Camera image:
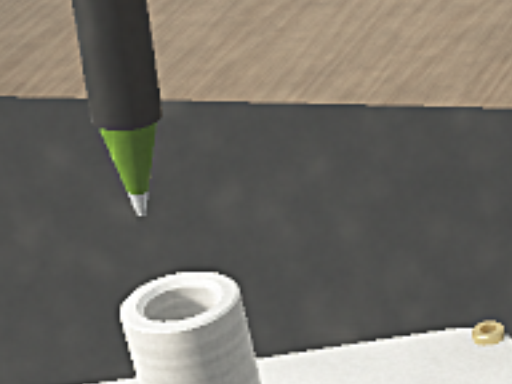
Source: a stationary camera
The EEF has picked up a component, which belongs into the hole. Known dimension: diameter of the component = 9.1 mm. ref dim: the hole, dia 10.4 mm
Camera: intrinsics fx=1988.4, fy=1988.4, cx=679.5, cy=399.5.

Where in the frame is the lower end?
(141, 214)

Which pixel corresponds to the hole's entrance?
(179, 299)

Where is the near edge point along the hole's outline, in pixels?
(184, 316)

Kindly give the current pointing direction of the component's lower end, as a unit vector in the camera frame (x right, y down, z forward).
[-0.01, 0.85, 0.53]

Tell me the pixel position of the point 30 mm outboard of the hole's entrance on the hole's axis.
(129, 103)

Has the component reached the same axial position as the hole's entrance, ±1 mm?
no

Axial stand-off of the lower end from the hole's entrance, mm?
15.4 mm

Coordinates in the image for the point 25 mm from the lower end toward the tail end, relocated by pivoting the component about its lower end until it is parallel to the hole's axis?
(96, 41)

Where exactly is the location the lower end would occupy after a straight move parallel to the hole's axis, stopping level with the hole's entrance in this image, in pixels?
(167, 313)

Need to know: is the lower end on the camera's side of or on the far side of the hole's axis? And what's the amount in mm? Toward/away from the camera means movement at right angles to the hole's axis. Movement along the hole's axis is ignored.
camera's side, 3.2 mm

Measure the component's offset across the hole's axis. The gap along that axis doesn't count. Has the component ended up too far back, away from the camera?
No

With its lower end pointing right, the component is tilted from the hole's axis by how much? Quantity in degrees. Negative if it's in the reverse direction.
-5
